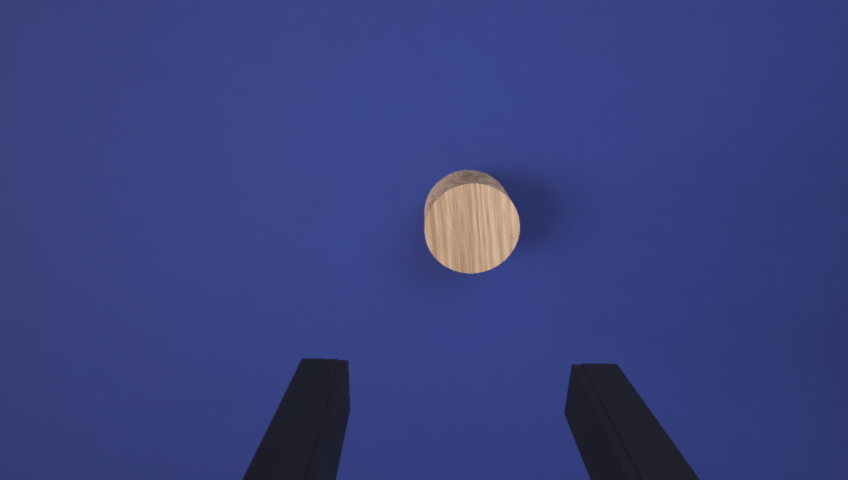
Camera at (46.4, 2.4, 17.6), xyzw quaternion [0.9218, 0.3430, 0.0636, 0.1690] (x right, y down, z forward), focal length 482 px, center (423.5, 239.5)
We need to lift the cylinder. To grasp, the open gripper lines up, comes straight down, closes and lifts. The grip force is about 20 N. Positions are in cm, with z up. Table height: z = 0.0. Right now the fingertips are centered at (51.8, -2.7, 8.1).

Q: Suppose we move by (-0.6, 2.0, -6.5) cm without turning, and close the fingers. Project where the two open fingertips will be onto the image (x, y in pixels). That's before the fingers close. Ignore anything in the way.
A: (396, 222) and (543, 224)

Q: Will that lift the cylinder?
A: Yes

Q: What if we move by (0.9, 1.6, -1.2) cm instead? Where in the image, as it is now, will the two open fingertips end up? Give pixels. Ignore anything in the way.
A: (422, 335) and (624, 339)

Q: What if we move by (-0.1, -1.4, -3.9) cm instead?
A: (338, 333) and (500, 336)

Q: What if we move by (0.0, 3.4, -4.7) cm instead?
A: (439, 219) and (606, 222)

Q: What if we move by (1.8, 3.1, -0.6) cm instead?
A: (489, 329) and (703, 333)
